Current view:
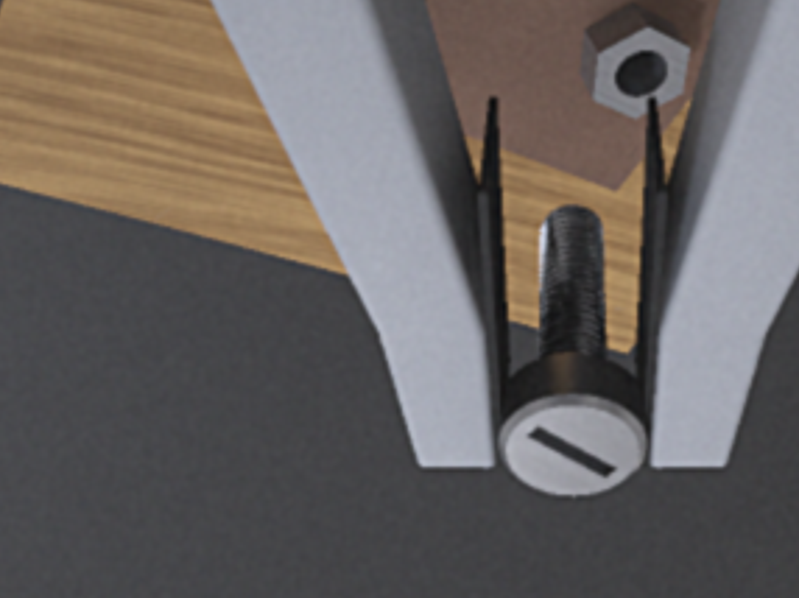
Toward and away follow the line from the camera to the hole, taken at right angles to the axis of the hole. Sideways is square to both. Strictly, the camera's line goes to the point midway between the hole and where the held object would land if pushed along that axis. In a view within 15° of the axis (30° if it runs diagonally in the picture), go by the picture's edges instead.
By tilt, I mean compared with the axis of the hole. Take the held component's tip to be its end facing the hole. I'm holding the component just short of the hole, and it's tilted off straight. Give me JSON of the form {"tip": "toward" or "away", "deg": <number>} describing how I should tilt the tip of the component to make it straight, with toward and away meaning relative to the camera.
{"tip": "toward", "deg": 10.6}

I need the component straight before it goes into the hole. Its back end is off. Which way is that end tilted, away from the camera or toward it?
Toward the camera.

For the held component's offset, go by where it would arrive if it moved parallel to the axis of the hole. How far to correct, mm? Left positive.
-18.4 mm

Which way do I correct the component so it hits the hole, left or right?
right

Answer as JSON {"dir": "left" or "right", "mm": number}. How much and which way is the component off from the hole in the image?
{"dir": "left", "mm": 18.4}

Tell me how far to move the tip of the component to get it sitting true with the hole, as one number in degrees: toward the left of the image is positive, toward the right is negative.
12.6°

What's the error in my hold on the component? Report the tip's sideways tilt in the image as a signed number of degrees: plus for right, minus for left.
12.6°

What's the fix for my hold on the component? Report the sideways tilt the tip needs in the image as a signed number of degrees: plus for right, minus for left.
-12.6°

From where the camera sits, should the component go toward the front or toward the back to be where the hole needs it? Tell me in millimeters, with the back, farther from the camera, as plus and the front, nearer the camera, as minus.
+11.9 mm

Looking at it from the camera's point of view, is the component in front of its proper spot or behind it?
front

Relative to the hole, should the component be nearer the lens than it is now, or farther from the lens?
Farther
